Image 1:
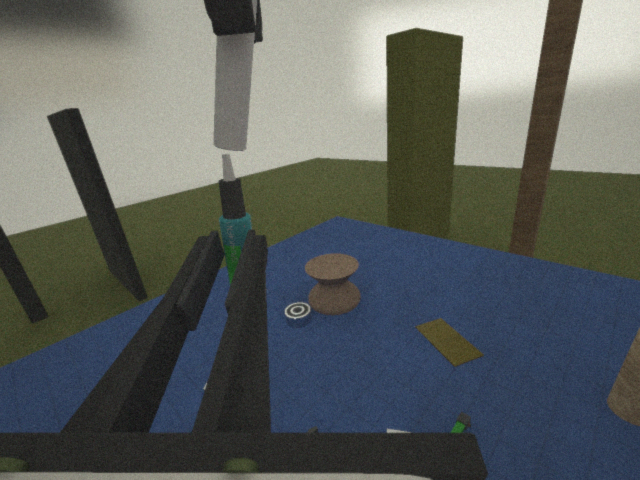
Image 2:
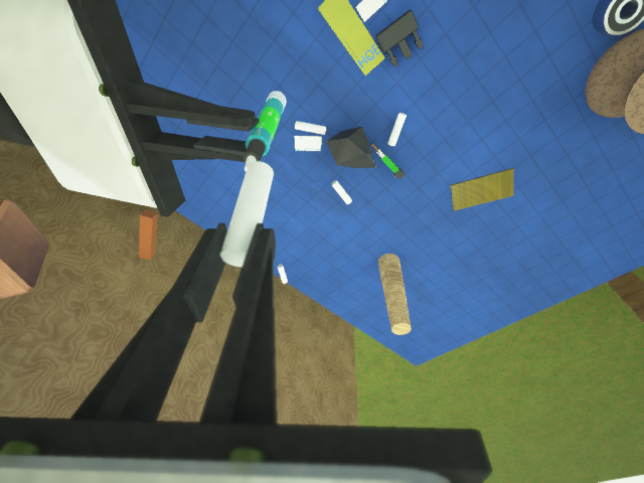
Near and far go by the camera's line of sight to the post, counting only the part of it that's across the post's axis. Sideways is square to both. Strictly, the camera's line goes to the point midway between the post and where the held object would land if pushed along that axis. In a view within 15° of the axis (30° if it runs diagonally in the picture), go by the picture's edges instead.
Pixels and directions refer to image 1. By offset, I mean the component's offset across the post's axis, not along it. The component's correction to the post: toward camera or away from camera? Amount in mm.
Toward camera, 5.2 mm.

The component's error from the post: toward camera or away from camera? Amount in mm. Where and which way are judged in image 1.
Away from camera, 5.2 mm.

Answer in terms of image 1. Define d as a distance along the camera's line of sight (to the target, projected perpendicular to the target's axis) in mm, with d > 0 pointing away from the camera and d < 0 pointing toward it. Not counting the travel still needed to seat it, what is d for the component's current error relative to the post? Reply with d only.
5.2

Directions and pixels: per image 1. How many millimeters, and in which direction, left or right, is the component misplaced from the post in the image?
1.5 mm, right

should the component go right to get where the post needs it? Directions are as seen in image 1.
no

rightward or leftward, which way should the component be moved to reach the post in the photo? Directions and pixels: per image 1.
leftward

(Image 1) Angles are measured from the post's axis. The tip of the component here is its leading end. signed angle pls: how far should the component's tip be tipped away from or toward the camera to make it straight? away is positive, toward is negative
-5°

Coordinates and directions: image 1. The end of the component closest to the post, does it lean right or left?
It leans left.

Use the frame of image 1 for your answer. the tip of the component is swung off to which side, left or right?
left
